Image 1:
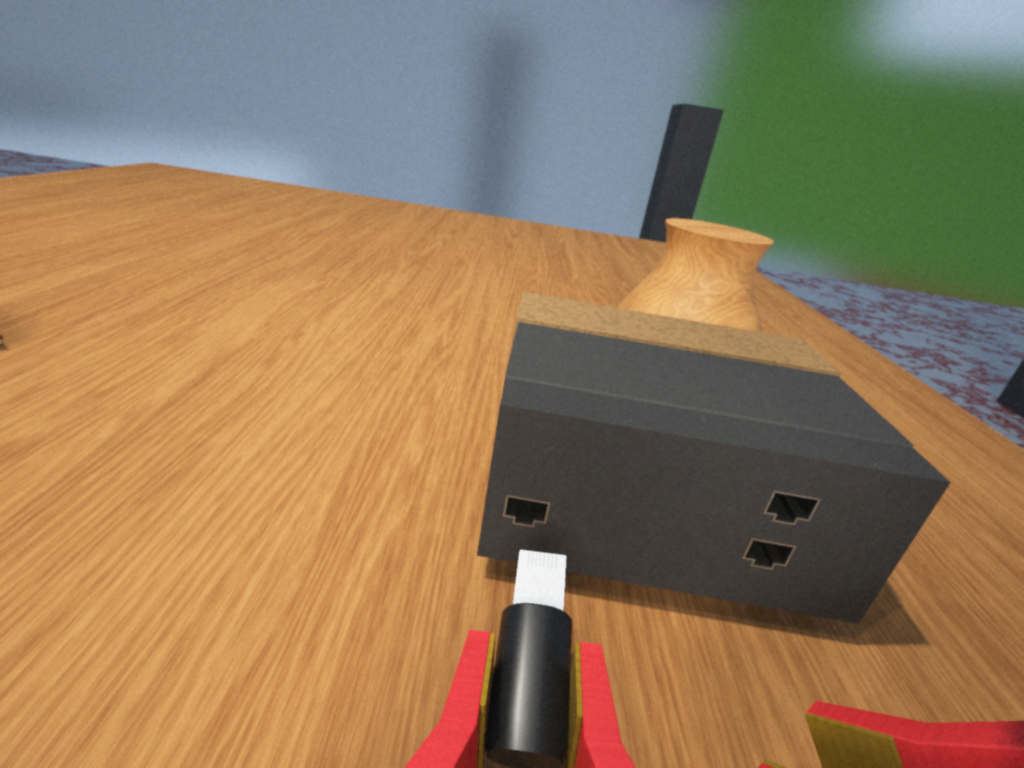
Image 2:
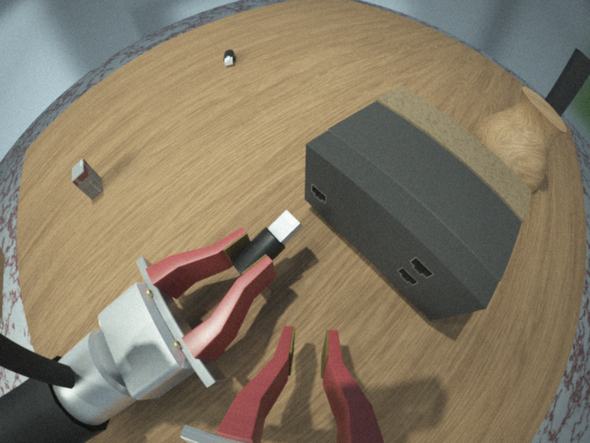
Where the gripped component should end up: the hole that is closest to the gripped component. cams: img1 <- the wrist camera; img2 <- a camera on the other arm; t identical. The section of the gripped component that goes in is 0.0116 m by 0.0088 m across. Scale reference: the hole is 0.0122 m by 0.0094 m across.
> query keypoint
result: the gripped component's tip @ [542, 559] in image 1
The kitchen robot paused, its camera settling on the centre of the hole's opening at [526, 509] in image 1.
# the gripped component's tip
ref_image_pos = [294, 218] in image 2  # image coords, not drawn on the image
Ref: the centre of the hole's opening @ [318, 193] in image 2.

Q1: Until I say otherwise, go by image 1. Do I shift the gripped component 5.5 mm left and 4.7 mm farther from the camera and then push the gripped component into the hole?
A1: No. Swing the gripped component's rear end 15 degrees closer to the camera, pivoting on its leading end. Turn it 5 degrees clockwise, as seen from its rear end. Then make that move, and guide it straight in.
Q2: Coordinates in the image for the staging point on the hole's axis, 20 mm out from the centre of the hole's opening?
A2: [521, 558]
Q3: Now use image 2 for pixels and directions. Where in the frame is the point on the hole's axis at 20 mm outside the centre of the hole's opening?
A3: [294, 212]
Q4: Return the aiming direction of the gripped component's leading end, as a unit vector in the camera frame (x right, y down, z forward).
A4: [0.71, -0.70, 0.06]
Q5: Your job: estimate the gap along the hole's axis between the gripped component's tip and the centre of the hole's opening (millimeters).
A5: 24.4 mm
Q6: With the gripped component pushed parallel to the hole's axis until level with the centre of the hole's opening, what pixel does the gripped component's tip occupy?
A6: [325, 194]
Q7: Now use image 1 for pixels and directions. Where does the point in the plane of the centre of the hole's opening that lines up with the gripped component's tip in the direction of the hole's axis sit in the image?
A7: [545, 498]
